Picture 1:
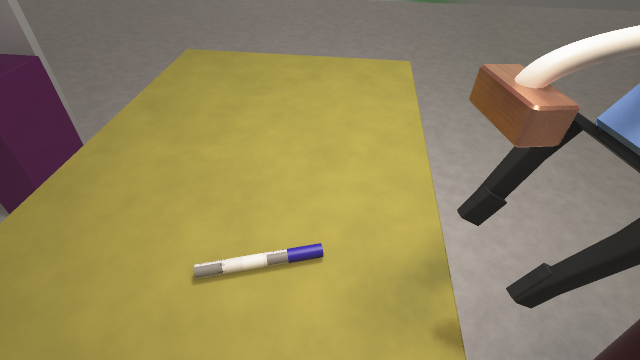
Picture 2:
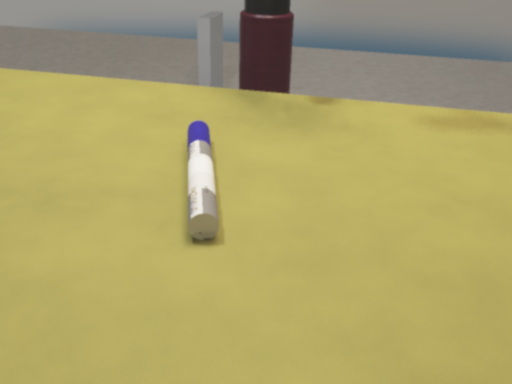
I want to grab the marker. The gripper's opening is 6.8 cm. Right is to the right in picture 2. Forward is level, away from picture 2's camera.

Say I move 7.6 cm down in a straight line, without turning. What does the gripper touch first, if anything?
Nothing
